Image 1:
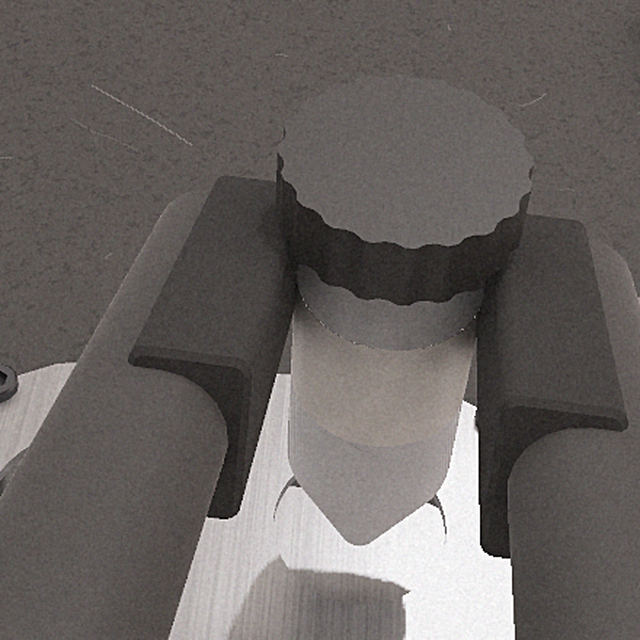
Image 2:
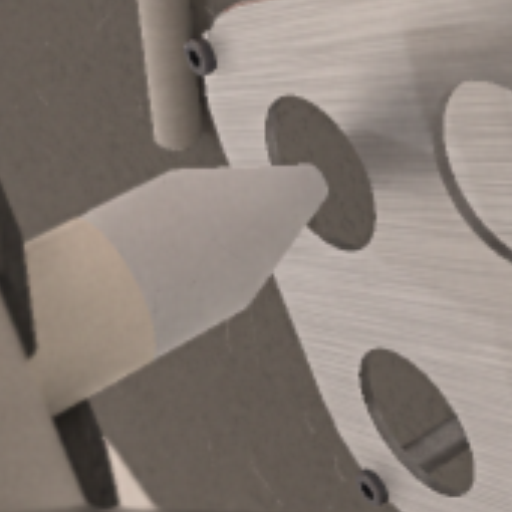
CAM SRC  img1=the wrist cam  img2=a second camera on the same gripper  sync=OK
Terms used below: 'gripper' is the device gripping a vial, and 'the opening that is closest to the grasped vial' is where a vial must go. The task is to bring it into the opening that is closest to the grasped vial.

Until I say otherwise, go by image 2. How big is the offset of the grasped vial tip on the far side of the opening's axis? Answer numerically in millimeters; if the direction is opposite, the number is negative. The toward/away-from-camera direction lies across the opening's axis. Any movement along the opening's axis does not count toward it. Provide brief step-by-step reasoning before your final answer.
Image 2: leading end at [315, 181], opening at [317, 174]
Image 1: leading end at [358, 528], opening at [360, 523]
Let g be the gap along the axis, d the offset away from image 2's camera, and s the offset downward in image 2
s ≈ 0.7 mm
In image 2 it looks 0.7 mm out along the axis: 0.88 g + 0.48 d = 0.7
In image 1 it looks -0.6 mm out along the axis: 0.53 g + 0.8 d - 0.29 s = -0.6
Solving: g = 1.7 mm, d = -1.6 mm
Answer: -1.6

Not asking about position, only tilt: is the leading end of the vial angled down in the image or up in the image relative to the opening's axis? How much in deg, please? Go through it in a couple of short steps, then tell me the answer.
Leading end at [315, 181]
30 mm back along its center line: [101, 295]
If it were straight, that would be at [101, 295]
The difference has a component of 0.0 px down in the image
At about 9.12 px/mm, that's 0.0 / 9.12 = 0.0 mm
Its back end leans asin(0.0 / 30) = 0° that way
Answer: 0°

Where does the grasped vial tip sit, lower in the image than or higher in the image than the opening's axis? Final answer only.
Lower

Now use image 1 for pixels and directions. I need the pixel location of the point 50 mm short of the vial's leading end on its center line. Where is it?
[397, 225]

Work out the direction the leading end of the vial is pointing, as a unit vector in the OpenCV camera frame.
[-0.07, 0.76, 0.65]

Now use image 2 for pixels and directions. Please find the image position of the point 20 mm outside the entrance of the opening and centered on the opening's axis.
[180, 247]

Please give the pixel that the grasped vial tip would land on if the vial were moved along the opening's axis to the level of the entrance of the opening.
[326, 175]

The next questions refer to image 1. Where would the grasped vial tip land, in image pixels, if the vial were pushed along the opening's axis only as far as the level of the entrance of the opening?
[357, 536]
